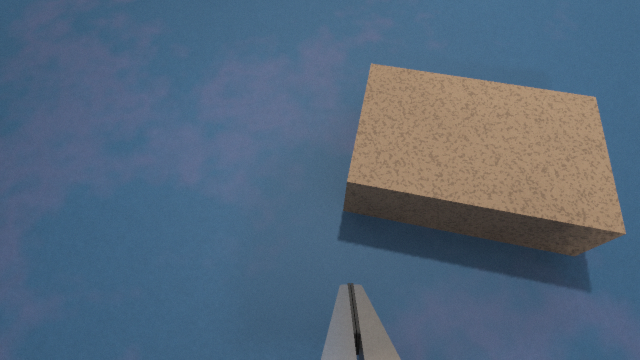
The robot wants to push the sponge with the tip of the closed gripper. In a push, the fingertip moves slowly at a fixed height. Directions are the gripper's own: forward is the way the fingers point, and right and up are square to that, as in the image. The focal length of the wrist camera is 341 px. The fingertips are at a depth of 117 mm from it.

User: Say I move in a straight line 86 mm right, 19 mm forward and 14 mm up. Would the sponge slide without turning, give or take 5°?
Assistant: No.
